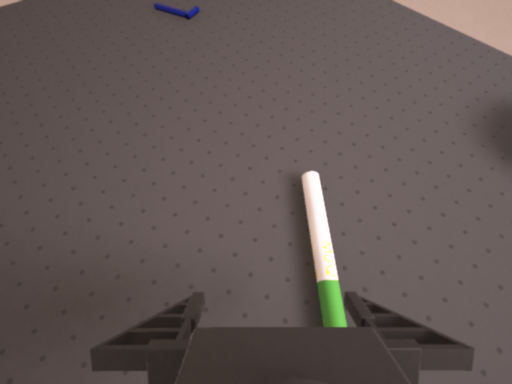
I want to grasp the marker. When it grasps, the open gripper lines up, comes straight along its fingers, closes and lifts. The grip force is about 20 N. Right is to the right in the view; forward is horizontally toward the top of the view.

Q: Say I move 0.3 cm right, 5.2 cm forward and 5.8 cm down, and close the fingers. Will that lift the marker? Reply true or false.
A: false
